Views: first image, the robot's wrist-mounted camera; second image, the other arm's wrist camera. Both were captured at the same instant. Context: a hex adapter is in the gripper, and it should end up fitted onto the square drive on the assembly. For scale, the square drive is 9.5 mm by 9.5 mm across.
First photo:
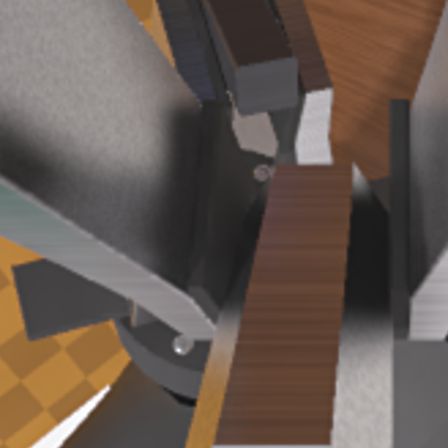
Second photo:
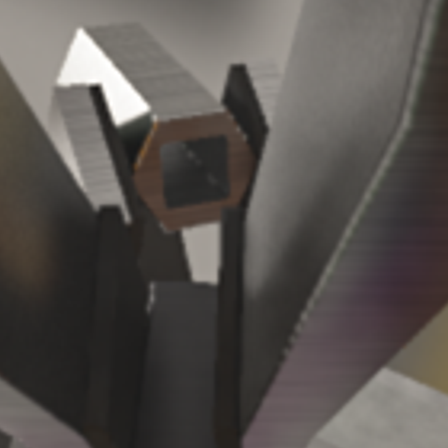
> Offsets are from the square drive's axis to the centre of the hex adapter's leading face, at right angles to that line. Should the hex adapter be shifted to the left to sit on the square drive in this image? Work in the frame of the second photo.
No

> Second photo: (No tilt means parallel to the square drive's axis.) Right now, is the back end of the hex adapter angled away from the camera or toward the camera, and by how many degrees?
Away from the camera, 16 degrees

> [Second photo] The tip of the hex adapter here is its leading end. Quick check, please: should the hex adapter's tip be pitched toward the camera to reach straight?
No

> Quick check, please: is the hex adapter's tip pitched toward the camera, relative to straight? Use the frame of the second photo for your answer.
Yes

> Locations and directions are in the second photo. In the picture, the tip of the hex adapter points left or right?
right

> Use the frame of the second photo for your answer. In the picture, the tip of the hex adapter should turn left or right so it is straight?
left
